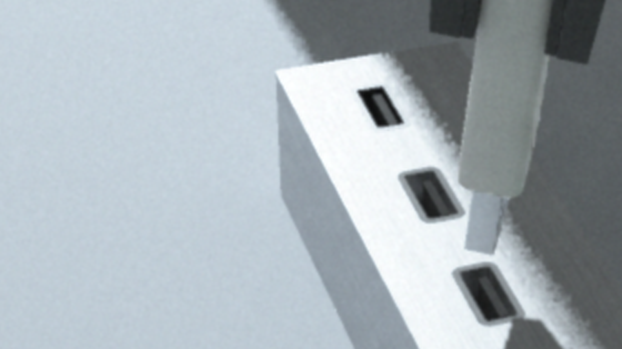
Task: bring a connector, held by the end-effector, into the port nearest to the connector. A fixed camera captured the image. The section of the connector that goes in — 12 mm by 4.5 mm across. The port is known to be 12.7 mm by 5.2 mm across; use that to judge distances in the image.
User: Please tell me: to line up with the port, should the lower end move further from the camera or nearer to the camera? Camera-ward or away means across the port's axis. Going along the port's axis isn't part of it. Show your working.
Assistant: Lower end at (486,227), port at (488,293)
Gap along the axis ≈ 11.5 mm
Pushed straight in, it lands at (484,288)
Its miss has a component of 4.6 px further from the camera
Scale that way ≈ 4.15 px/mm
Offset = 4.6 / 4.15 = 1.1 mm
So: Nearer
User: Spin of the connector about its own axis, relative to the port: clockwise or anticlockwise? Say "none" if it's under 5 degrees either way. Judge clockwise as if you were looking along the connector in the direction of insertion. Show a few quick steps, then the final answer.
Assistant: Across its lower end, its midline runs from (471,224) to (500,231)
Matched to the port, that would run from (471,230) to (500,225)
So it's rolled about 30° clockwise
So: Clockwise
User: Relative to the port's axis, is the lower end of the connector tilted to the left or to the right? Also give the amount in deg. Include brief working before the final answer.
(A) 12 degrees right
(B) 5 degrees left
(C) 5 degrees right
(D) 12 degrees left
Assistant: Lower end at (486,227)
30 mm back along its center line: (511,65)
If it were straight, that would be at (491,56)
The difference has a component of 20.1 px to the right
At about 7.22 px/mm, that's 20.1 / 7.22 = 2.8 mm
Its tail end leans asin(2.8 / 30) = 5° that way, so its lower end points to the left
So: B
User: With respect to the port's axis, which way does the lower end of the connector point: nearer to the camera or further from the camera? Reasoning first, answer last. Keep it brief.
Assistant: If it were straight, the connector would be seen about 53° from end-on
It's seen about 50° from end-on
Its tail end leans 53 - 50 = 3° nearer to the camera, so its lower end points further from the camera
So: Further
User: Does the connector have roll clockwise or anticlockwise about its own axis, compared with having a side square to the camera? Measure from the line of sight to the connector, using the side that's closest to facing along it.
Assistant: Clockwise
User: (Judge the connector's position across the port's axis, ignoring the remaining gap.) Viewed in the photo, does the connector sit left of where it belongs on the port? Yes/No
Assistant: Yes
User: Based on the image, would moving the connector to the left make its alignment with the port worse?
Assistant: Yes
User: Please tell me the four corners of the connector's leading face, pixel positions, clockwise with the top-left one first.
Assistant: (478,199), (507,205), (493,256), (463,250)
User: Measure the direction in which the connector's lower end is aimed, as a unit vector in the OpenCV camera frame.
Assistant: [-0.17, 0.77, 0.62]
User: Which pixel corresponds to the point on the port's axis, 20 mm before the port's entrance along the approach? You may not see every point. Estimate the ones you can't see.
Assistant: (491,185)
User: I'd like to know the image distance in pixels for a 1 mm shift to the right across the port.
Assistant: 6.7
